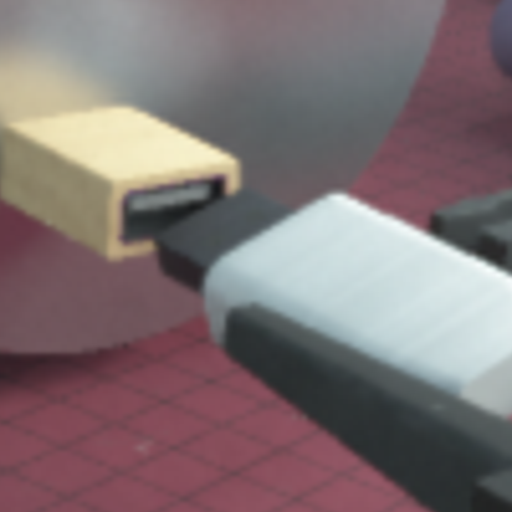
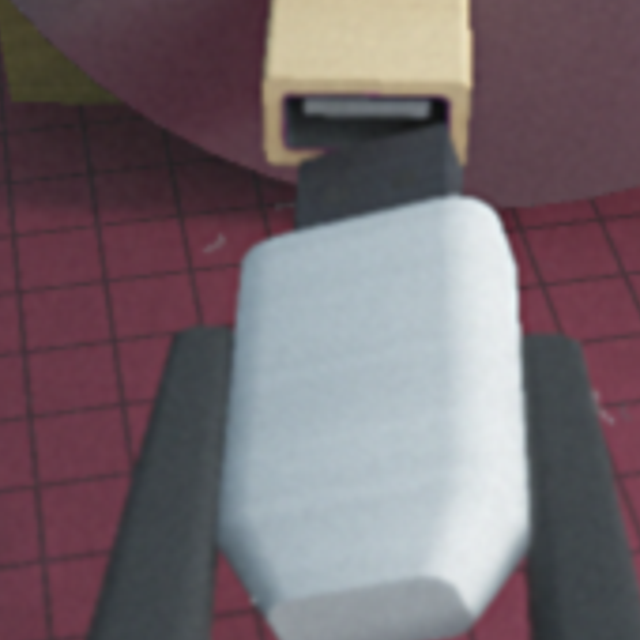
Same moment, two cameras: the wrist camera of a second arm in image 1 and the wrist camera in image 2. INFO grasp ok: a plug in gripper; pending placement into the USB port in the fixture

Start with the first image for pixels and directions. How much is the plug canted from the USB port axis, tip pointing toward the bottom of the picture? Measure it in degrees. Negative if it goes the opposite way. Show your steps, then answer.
Tip at (202, 228)
30 mm back along its center line: (405, 335)
If it were straight, that would be at (405, 335)
The difference has a component of 0.0 px toward the top of the picture
At about 10.79 px/mm, that's 0.0 / 10.79 = 0.0 mm
Its tail end leans asin(0.0 / 30) = 0° that way
Answer: 0

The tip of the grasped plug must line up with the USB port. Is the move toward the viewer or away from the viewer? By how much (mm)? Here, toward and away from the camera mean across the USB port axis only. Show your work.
The first image: tip at (202, 228), USB port at (174, 208)
The second image: tip at (380, 161), USB port at (366, 123)
Let g be the gap along the axis, d the offset away from the first image's camera, and s the offset downward in the first image
s ≈ 0.5 mm
In the first image it looks 3.4 mm out along the axis: 0.68 g + 0.73 d = 3.4
In the second image it looks 1.2 mm across the axis (right is positive): 0.87 d - 0.5 s = 1.2
Solving: g = 3.2 mm, d = 1.7 mm
Answer: 1.7 mm toward

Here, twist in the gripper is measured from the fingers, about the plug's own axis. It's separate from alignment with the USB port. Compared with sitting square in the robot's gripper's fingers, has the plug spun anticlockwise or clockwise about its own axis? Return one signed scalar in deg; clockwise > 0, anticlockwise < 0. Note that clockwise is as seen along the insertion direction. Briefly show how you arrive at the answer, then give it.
Across its tip, its midline runs from (155, 256) to (248, 202)
Square in the fingers, that would run from (154, 238) to (249, 219)
So it's rolled about 19° anticlockwise
Answer: -19

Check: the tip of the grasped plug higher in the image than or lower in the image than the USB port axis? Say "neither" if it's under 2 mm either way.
neither

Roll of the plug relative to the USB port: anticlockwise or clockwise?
anticlockwise

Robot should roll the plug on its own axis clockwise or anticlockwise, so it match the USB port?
clockwise
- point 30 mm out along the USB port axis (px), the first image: (374, 313)
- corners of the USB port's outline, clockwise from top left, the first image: (124, 194), (226, 175), (222, 222), (121, 243)
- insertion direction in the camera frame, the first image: [-0.73, -0.36, 0.58]
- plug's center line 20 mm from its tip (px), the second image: (376, 344)
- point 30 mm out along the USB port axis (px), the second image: (357, 404)
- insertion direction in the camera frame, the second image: [0.02, -0.74, 0.67]
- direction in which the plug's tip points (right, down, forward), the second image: [0.02, -0.74, 0.67]
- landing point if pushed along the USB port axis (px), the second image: (381, 136)
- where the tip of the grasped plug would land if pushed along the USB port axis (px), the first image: (183, 218)

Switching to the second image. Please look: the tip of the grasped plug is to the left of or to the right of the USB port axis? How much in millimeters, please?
1.2 mm right

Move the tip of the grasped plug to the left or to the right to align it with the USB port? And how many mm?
1.2 mm left
